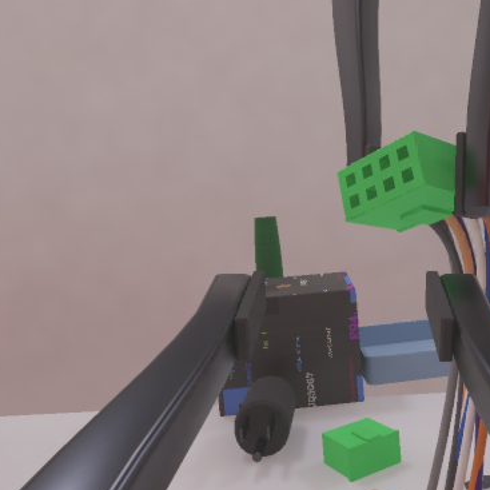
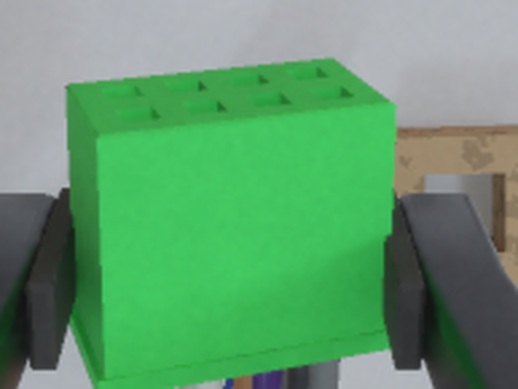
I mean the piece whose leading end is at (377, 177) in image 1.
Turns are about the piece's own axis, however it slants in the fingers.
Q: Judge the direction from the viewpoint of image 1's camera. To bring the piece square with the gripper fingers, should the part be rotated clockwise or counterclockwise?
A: clockwise
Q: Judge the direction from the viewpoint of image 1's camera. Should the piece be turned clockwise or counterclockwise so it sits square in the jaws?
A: clockwise
